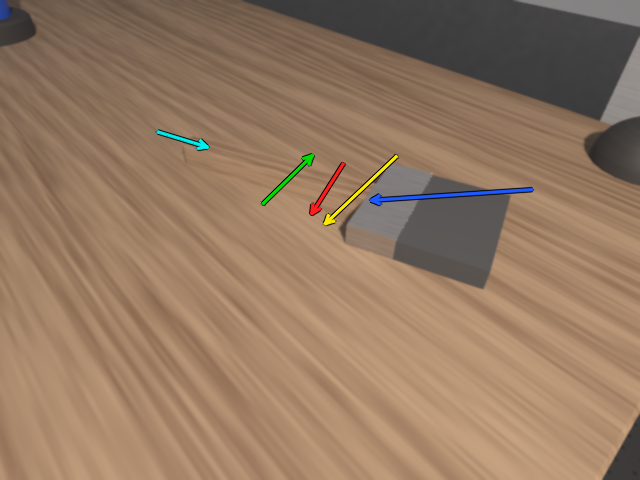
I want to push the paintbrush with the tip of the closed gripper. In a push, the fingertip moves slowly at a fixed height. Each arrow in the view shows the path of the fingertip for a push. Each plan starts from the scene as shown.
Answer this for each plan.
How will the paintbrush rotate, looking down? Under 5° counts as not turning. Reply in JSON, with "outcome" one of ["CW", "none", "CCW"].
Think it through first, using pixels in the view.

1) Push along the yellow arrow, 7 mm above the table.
Center of mass: (371, 200)
Path: (396, 156) to (325, 223)
Looking along the push, its line passes 9 mm right of the center of mass.
Pushing on the right turns it counterclockwise.
Answer: {"outcome": "CCW"}

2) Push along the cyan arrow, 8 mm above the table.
Center of mass: (371, 200)
Path: (158, 132) to (207, 146)
Looking along the push, its line passes 1 mm left of the center of mass.
That leaves almost no lever to turn it.
Answer: {"outcome": "none"}
